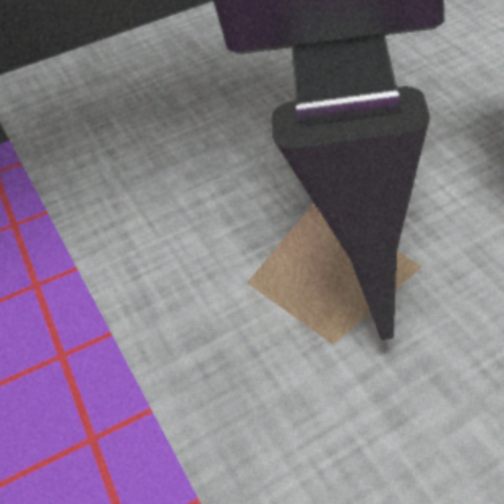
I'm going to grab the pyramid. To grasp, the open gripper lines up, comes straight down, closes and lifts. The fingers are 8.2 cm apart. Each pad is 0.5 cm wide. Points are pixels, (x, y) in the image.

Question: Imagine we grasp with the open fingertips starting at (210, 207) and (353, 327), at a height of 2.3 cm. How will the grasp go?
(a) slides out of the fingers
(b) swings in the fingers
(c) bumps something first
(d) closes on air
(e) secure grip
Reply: d
